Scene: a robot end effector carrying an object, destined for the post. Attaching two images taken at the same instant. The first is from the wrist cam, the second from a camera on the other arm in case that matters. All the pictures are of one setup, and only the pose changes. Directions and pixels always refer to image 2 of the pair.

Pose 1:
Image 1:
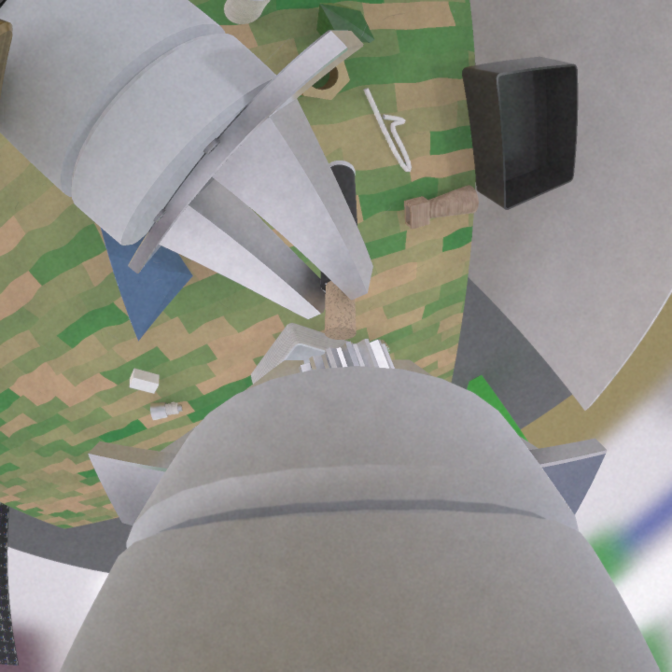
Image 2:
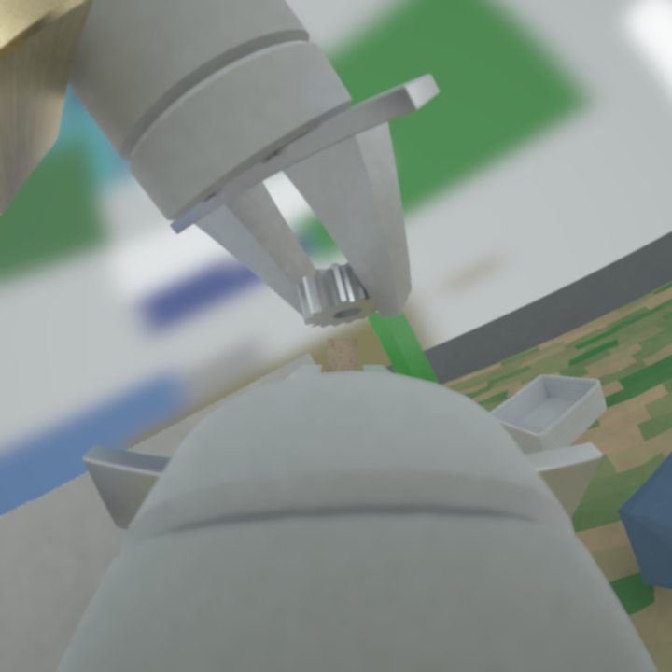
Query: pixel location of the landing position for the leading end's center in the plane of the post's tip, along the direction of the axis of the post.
[347, 338]

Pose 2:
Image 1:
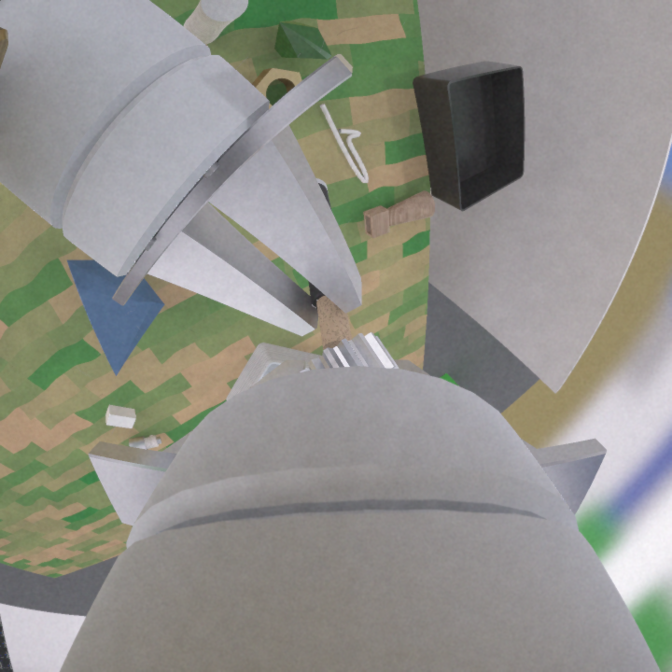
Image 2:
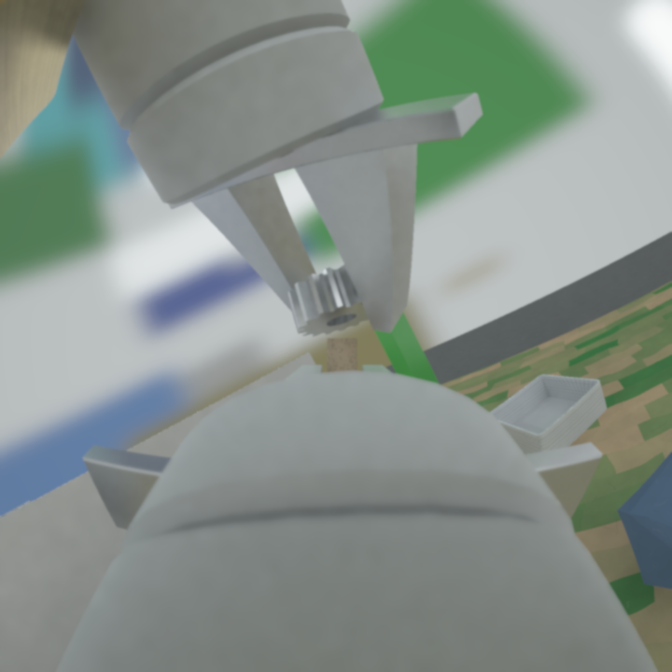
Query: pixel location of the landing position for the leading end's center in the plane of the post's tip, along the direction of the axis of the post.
[341, 338]
